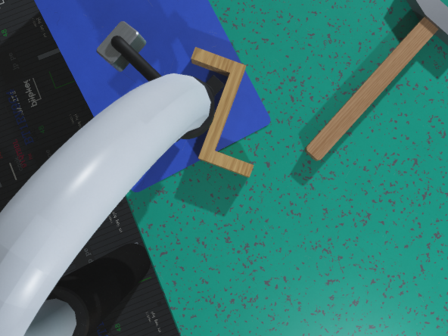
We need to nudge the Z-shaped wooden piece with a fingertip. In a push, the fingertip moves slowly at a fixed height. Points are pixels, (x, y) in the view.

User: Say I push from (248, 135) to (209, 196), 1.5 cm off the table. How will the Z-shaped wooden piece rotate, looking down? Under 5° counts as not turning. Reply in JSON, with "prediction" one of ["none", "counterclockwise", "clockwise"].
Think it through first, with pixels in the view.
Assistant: In the view, it goes mostly down.
The center of mass is at (222, 113).
The push's line passes right of the center of mass.
Pushing down, right of the center of mass, turns it clockwise.
Answer: {"prediction": "clockwise"}
